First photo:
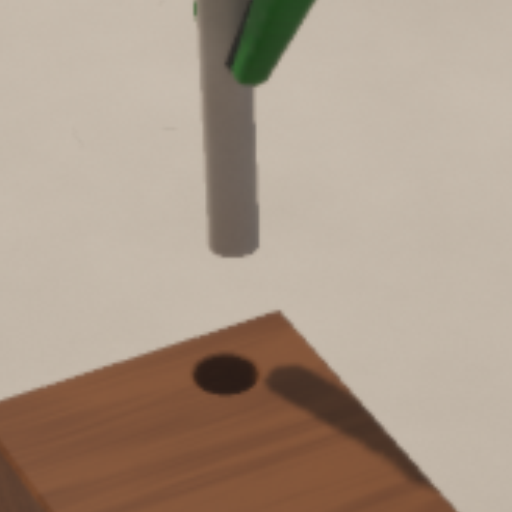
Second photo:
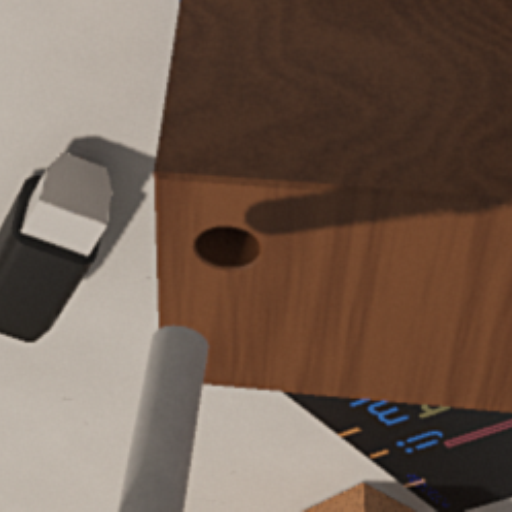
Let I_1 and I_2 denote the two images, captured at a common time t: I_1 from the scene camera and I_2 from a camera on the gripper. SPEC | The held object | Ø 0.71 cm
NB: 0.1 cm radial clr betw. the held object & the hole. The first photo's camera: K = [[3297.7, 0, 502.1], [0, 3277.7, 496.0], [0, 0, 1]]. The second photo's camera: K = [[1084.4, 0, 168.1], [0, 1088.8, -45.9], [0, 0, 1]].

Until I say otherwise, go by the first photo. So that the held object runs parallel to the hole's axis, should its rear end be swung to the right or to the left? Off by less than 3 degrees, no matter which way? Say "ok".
ok
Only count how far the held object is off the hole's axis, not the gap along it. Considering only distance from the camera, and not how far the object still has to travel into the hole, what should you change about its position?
Move it closer to the camera
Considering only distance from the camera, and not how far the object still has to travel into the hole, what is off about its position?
It is too far from the camera
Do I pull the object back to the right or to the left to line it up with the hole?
left
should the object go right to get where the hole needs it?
no
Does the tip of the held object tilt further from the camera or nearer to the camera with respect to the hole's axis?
Nearer
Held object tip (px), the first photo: (234, 243)
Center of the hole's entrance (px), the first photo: (226, 373)
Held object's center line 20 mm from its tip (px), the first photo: (228, 120)
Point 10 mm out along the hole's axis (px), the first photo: (224, 317)
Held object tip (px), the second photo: (179, 343)
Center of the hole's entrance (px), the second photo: (227, 249)
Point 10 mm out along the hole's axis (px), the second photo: (222, 310)
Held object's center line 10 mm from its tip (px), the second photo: (166, 418)
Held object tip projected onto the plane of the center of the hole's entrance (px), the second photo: (192, 227)
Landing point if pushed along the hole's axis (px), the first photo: (236, 346)
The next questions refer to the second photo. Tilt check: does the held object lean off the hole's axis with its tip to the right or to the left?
Right
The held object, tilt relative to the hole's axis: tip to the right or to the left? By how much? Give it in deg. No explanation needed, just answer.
3.2 degrees right
